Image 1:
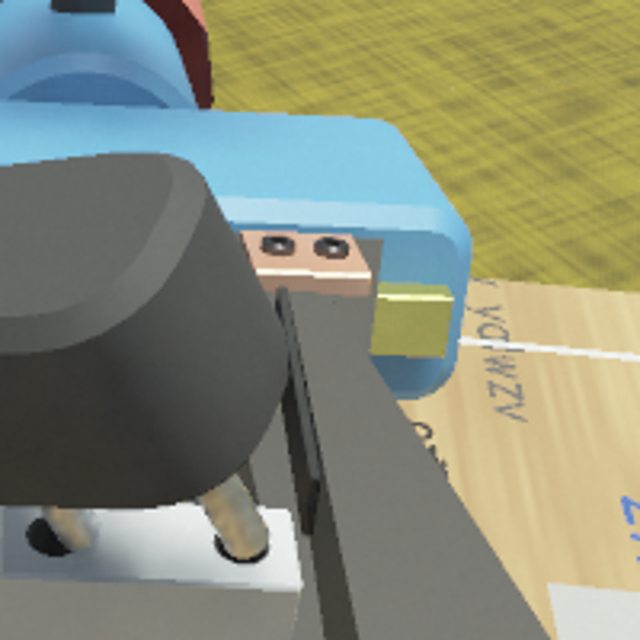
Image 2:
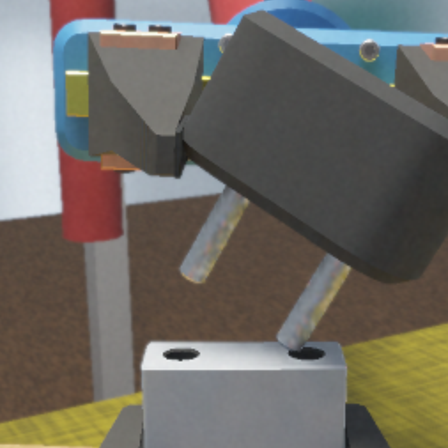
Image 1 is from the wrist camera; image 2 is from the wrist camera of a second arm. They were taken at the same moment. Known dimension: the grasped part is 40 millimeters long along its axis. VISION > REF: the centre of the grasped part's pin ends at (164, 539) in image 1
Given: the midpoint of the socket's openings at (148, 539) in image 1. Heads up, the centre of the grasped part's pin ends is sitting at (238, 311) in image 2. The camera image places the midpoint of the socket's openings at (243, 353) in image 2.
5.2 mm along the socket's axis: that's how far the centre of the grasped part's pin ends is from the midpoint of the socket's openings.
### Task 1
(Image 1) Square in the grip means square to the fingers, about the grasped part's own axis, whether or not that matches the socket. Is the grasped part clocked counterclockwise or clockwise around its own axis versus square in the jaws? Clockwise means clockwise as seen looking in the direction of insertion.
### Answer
clockwise
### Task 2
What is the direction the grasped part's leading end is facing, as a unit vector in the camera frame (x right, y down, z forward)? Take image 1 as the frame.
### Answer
[0.45, 0.74, 0.50]
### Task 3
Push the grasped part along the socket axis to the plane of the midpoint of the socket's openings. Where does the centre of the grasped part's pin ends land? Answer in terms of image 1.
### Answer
(159, 576)
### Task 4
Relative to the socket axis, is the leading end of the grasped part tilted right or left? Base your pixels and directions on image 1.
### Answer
right
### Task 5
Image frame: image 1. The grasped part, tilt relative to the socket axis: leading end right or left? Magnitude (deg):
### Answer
right, 29 degrees
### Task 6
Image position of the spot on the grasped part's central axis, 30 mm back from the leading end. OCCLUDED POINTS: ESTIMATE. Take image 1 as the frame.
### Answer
(26, 322)
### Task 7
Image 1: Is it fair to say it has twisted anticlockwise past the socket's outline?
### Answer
No
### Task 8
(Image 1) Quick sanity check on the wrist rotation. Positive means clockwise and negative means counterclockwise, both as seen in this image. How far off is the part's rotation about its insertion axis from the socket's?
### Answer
26°
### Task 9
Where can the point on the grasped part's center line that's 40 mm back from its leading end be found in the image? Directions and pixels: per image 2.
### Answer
(375, 77)
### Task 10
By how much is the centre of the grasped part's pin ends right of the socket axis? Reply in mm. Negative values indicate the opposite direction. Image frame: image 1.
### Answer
1.6
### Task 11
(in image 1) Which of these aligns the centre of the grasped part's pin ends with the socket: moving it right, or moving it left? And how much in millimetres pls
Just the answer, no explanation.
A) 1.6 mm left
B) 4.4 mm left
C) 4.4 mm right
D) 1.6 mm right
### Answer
A
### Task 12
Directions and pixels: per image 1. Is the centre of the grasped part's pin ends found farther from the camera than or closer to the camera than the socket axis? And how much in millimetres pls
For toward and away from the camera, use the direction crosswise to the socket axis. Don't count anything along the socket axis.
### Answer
closer, 4.7 mm
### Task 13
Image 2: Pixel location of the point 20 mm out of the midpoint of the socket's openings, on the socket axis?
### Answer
(243, 224)
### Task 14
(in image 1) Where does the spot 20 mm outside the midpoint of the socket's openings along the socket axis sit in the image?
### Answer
(167, 390)
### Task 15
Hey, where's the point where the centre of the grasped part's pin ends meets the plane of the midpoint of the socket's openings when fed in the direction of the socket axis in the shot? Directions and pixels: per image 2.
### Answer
(238, 342)
